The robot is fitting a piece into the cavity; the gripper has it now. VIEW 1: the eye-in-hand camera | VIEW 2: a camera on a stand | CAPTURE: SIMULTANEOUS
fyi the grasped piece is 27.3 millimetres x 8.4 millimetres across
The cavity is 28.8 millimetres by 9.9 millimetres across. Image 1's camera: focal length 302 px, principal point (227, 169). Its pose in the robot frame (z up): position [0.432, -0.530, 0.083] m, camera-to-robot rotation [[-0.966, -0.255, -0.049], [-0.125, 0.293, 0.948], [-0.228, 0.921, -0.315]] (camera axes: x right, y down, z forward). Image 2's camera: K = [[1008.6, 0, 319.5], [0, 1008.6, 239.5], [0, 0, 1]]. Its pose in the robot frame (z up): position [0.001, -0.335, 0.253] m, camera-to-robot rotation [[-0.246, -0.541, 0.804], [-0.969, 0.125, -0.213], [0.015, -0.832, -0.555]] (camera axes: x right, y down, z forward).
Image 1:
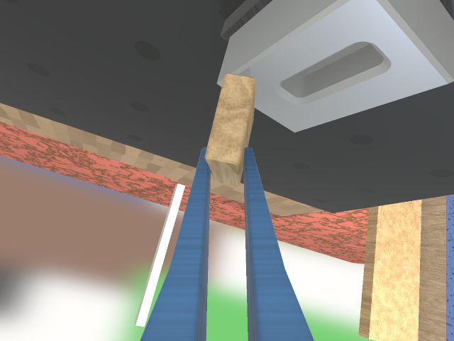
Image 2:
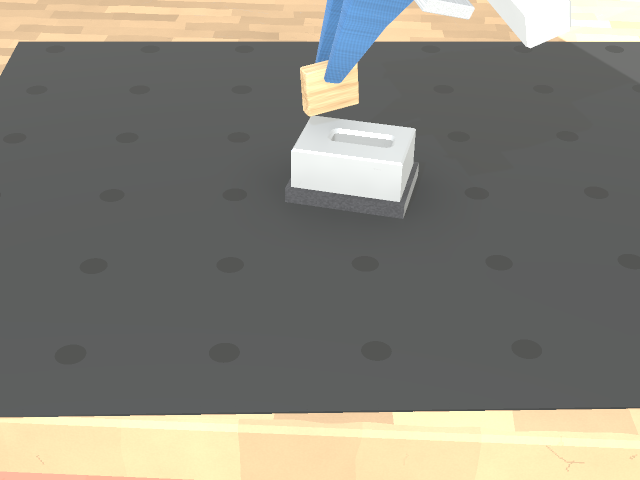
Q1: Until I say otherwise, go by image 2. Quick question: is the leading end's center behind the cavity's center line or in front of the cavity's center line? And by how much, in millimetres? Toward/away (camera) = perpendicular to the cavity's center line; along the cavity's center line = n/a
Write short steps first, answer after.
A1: Image 2: leading end at (331, 107), cavity at (361, 137)
Image 1: leading end at (241, 99), cavity at (325, 79)
Let g be the gap along the axis, d the offset away from image 2's camera, and s the offset to the right in image 2
s ≈ -15.3 mm
In image 2 it looks 14.3 mm out along the axis: 0.88 g + 0.47 d + 0.01 s = 14.3
In image 1 it looks -22.9 mm across the axis (right is positive): -0.81 d + 0.58 s = -22.9
Solving: g = 7.2 mm, d = 17.3 mm
So: 17.3 mm behind
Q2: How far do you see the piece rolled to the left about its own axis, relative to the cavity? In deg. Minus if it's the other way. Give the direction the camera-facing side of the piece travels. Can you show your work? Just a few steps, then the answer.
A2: Across its leading end, its midline runs from (306, 113) to (355, 100)
Matched to the cavity, that would run from (305, 105) to (357, 108)
So it's rolled about 38° to the right
So: -38
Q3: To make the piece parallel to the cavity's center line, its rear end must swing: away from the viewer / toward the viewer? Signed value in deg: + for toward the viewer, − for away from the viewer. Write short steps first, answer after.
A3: Leading end at (331, 107)
10 mm back along its center line: (330, 88)
If it were straight, that would be at (331, 88)
The difference has a component of 0.4 px toward the viewer
At about 0.89 px/mm, that's 0.4 / 0.89 = 0.4 mm
Its rear end leans asin(0.4 / 10) = 2° that way, so its leading end points away from the viewer
So: -2
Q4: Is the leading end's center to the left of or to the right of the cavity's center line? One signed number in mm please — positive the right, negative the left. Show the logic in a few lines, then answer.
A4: Leading end at (331, 107), cavity at (361, 137)
Gap along the axis ≈ 7.3 mm
Pushed straight in, it lands at (330, 120)
Its miss has a component of 31.6 px to the left
Scale that way ≈ 2.07 px/mm
Offset = 31.6 / 2.07 = 15.3 mm
So: -15.3
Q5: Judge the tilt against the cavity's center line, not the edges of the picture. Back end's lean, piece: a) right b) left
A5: b
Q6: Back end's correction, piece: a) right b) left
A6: a
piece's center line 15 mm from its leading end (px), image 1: (230, 147)
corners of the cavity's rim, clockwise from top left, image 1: (276, 88), (364, 43), (387, 66), (298, 103)
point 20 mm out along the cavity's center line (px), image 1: (315, 144)
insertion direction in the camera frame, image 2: [-0.01, 0.83, 0.55]
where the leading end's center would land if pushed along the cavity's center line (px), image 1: (246, 79)
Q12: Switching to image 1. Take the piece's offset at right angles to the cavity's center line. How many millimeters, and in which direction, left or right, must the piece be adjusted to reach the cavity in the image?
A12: 22.2 mm, right
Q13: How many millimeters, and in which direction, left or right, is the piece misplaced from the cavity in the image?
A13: 22.2 mm, left
